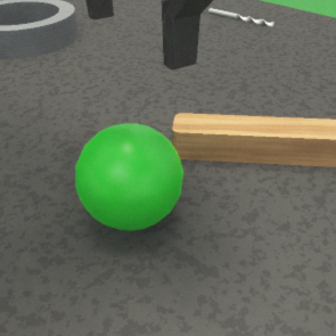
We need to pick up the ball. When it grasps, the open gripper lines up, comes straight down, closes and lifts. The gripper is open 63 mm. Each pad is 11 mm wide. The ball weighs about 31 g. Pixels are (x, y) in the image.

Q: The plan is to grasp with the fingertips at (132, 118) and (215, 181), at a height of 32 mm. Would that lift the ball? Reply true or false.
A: false
